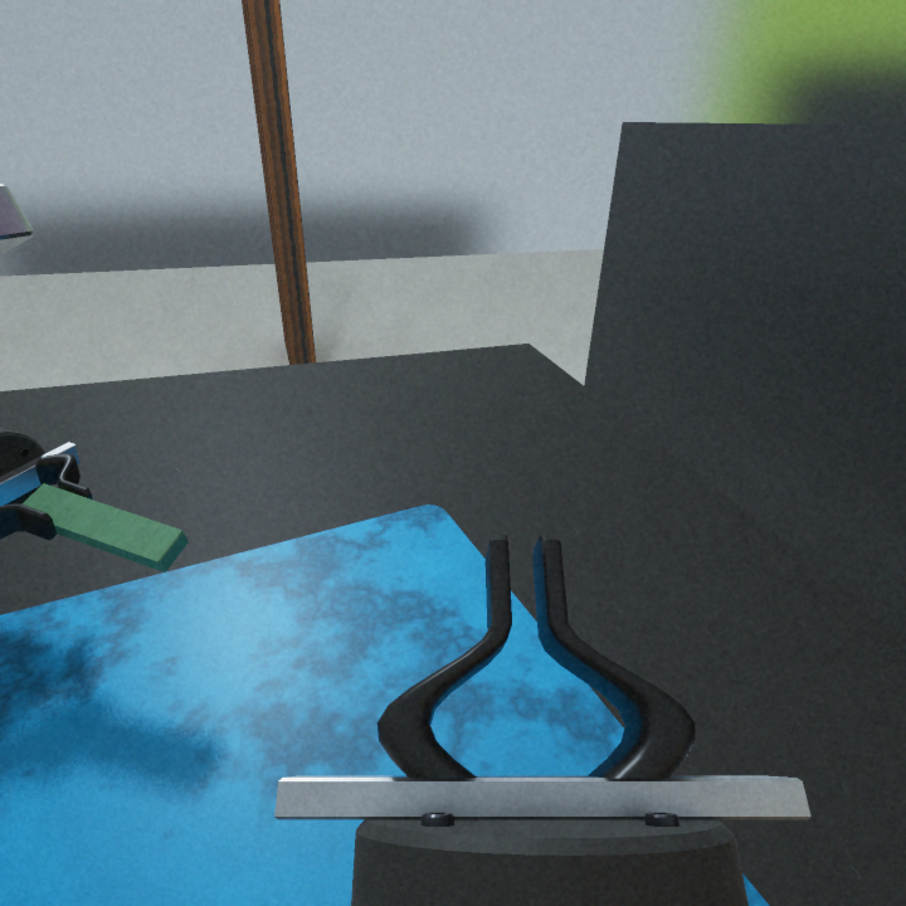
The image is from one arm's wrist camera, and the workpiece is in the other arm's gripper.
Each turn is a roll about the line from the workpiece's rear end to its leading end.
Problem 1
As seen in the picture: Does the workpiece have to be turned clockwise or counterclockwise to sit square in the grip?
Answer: Clockwise
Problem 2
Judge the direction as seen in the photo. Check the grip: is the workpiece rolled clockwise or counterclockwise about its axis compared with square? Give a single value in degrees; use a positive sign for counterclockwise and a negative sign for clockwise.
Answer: 19
